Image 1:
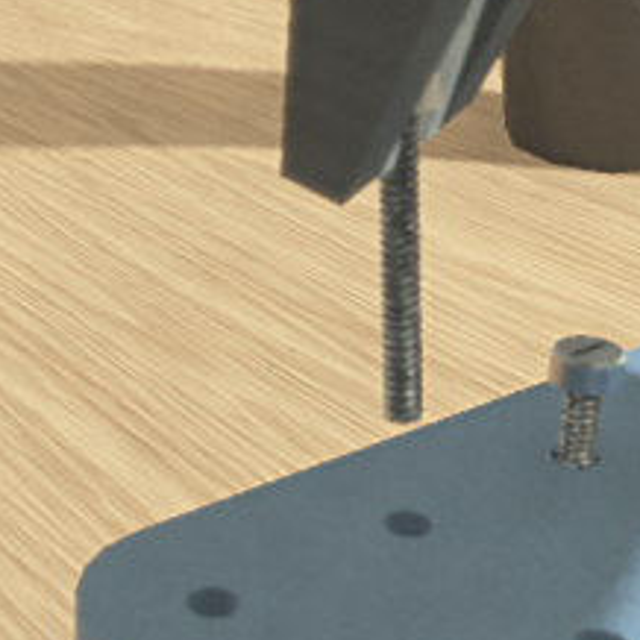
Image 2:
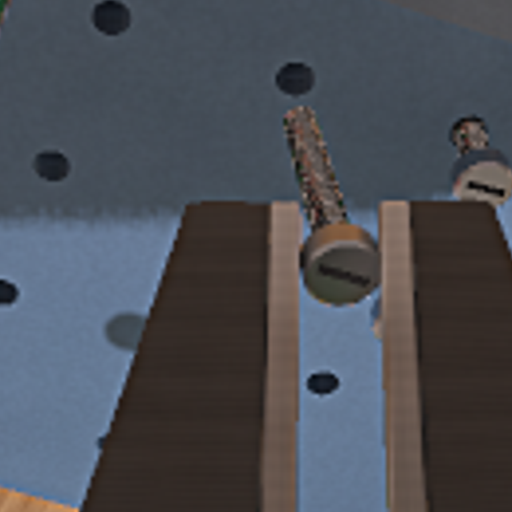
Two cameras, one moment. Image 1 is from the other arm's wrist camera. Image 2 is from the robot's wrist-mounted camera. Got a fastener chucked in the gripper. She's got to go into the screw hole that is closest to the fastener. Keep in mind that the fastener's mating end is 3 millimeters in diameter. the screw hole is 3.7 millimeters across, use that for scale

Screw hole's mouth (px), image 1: (408, 523)
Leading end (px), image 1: (403, 417)
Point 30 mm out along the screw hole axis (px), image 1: (439, 137)
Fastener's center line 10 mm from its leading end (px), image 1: (400, 284)
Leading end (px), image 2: (299, 120)
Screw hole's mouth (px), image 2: (295, 79)
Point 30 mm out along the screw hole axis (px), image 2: (315, 286)
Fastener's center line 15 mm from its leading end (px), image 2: (323, 204)
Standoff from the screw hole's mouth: 8.7 mm
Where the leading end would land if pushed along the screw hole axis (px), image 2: (295, 70)
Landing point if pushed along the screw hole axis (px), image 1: (395, 520)
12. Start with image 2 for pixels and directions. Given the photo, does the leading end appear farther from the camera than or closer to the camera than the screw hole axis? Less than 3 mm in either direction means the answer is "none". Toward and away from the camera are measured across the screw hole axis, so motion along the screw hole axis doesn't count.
none
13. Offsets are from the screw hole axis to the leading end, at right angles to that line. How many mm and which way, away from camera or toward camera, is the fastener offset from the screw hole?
1.0 mm toward the camera.
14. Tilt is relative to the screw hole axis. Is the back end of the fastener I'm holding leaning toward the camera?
Yes.
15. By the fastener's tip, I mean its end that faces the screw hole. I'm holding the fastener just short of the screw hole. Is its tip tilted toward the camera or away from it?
Away from the camera.
